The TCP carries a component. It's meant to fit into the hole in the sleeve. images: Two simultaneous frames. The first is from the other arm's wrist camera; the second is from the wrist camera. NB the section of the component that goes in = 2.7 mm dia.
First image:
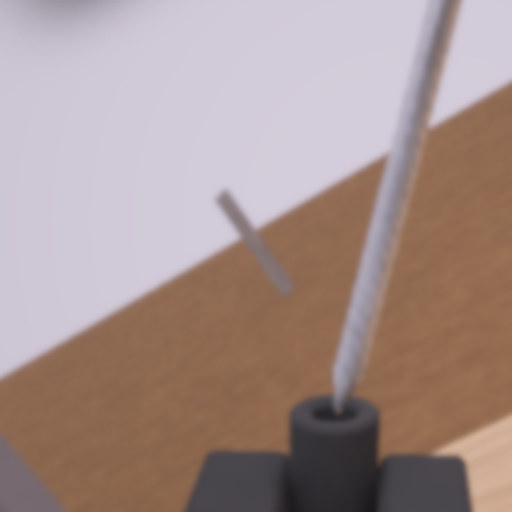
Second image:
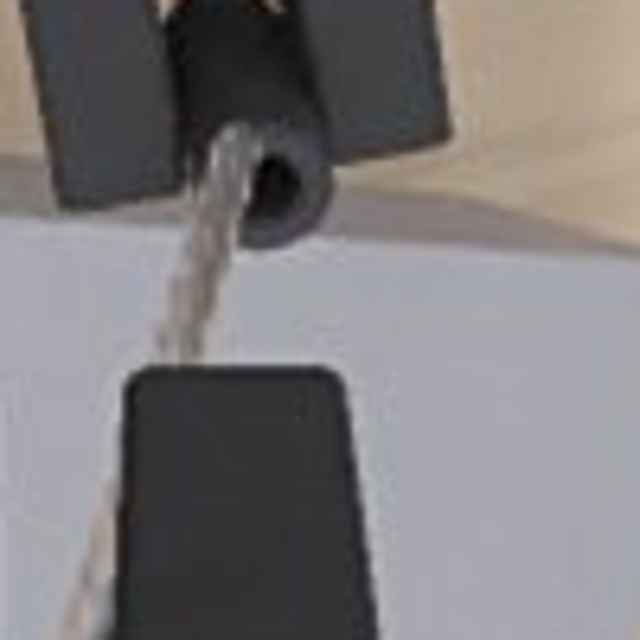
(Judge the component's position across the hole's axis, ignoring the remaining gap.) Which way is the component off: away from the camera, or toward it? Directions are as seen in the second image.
toward
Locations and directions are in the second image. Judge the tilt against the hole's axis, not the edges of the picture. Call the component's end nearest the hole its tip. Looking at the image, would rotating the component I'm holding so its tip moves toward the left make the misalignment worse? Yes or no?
No
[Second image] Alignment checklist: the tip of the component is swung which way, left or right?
right
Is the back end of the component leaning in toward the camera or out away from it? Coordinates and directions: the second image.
toward
